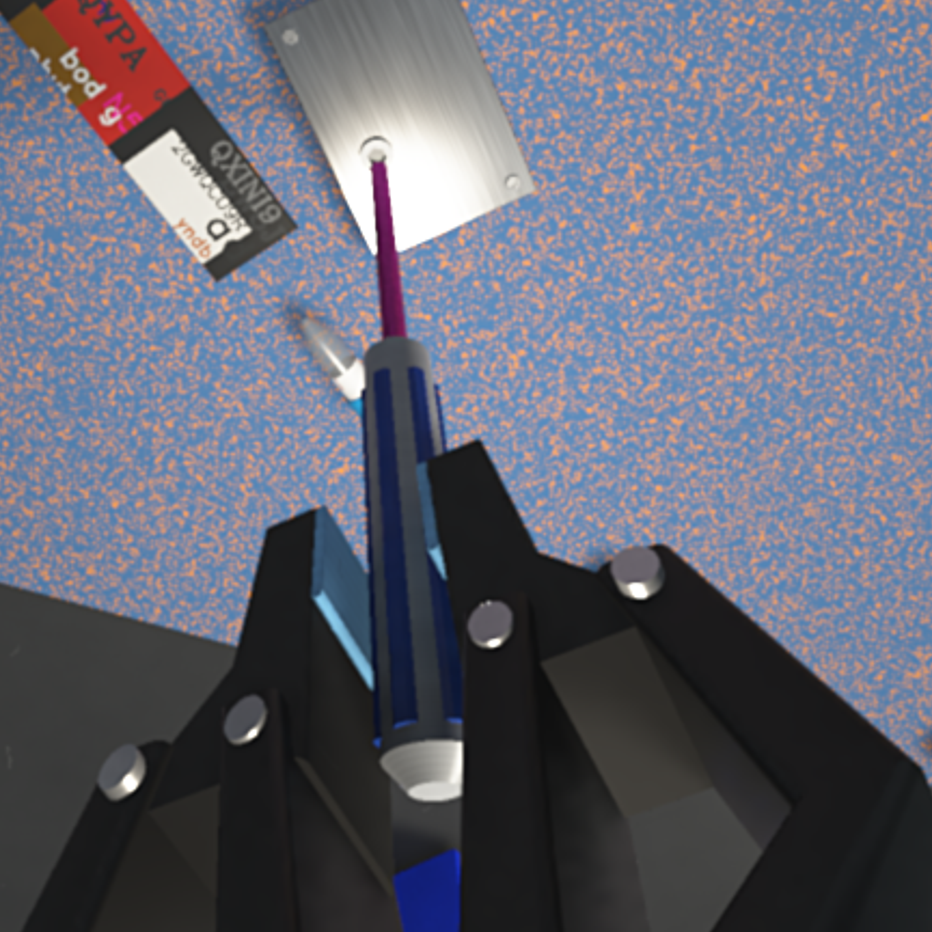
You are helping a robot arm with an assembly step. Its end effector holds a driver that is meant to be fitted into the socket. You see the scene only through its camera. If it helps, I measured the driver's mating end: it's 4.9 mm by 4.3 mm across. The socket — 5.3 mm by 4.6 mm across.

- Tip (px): (379, 167)
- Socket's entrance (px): (377, 157)
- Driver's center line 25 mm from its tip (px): (384, 231)
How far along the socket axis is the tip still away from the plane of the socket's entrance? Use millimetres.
Unclear when looking along the axis: about 2 to 23 mm. A side view would help.
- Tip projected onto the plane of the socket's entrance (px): (377, 158)
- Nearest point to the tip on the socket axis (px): (378, 165)
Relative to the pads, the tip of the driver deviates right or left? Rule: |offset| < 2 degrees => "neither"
Right
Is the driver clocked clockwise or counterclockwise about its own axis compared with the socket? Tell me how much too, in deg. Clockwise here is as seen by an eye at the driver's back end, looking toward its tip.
Unclear from this view: probably between 19 degrees clockwise and 9 degrees counterclockwise. A closer look or another angle would help.
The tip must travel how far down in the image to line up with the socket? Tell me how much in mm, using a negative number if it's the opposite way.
-0.5
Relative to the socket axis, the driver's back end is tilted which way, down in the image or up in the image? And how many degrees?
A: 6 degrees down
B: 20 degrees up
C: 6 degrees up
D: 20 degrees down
D
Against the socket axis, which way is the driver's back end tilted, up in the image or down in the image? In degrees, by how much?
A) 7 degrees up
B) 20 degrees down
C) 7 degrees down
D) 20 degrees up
B
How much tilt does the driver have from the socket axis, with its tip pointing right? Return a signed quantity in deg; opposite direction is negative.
-1
